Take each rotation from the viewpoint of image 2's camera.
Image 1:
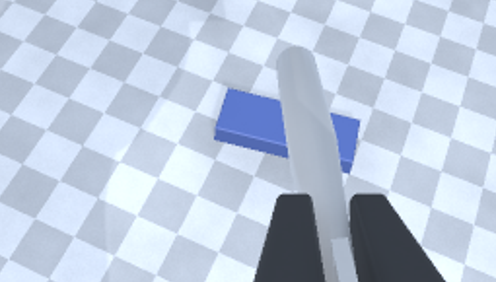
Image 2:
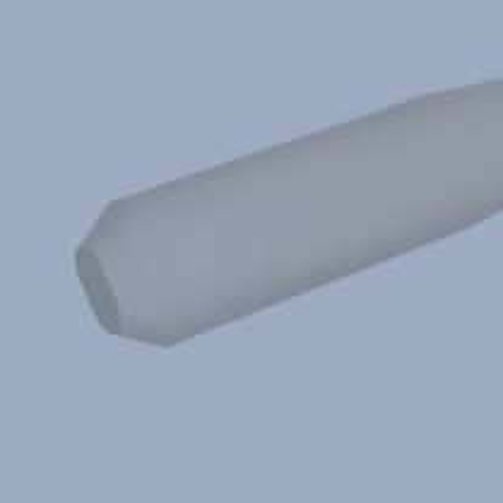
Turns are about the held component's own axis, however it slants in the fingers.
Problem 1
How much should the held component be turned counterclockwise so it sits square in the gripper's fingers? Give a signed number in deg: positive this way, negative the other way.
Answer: 6
